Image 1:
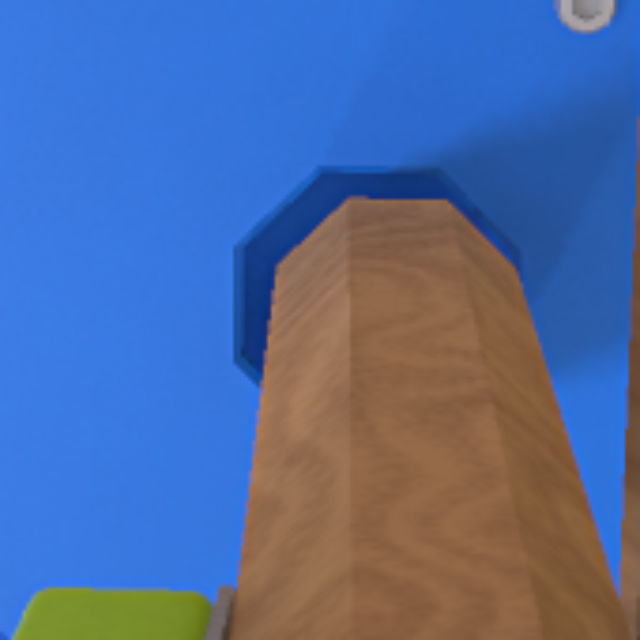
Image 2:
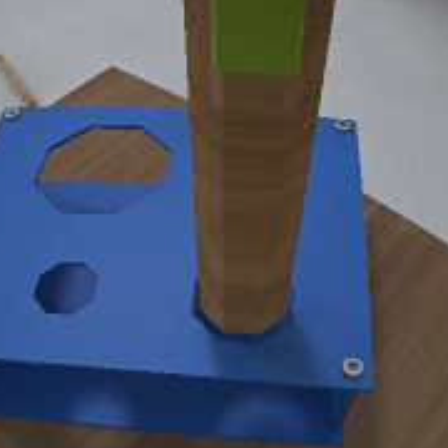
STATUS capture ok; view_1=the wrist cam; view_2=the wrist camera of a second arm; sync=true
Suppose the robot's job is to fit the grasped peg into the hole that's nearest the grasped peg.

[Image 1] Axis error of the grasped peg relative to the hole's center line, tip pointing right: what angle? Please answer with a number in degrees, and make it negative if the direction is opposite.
-2

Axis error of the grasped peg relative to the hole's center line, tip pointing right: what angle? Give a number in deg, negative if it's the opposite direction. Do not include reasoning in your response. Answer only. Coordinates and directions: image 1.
-2

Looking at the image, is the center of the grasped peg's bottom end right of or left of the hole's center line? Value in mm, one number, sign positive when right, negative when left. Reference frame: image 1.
1.9

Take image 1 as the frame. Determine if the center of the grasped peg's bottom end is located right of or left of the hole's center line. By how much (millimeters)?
right, 1.9 mm
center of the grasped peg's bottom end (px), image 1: (395,315)
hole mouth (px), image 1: (376,307)
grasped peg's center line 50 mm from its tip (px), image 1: (410,487)
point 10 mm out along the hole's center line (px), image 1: (375,334)
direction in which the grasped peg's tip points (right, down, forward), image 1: [-0.05, -0.20, 0.98]
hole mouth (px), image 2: (243,299)
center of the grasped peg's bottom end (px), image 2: (243,296)
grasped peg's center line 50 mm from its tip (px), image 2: (251,160)
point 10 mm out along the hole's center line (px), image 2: (244,277)
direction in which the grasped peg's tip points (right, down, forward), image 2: [0.00, 0.44, 0.90]
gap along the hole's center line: 4.1 mm
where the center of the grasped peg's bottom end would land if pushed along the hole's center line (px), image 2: (243,305)
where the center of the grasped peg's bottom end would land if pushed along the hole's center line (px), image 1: (396,305)
